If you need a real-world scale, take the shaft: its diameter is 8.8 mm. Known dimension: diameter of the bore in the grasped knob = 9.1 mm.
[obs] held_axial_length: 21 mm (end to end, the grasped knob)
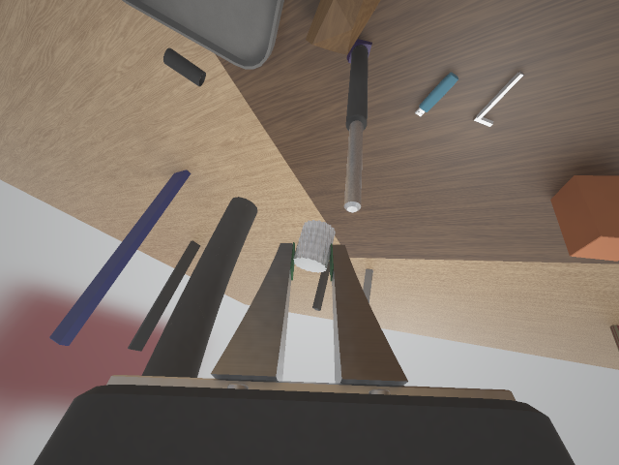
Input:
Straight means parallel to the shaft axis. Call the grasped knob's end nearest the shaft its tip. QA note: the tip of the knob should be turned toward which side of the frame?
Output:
Left
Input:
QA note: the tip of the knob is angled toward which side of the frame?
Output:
Right
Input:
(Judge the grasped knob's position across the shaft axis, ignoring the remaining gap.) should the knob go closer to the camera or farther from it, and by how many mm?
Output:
closer to the camera, 4.1 mm
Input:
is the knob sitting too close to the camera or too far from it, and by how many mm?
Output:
too far from the camera, 4.1 mm
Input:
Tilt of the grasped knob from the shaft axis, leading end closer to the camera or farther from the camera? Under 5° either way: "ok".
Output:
ok
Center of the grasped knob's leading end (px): [319, 229]
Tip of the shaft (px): [352, 209]
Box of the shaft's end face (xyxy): [347, 206, 357, 212]
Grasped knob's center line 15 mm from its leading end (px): [312, 255]
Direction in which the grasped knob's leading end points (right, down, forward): [0.25, -0.85, 0.47]
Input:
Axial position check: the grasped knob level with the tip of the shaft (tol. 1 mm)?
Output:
No
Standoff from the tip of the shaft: 11.2 mm
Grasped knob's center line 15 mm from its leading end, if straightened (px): [315, 255]
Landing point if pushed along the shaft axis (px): [321, 211]
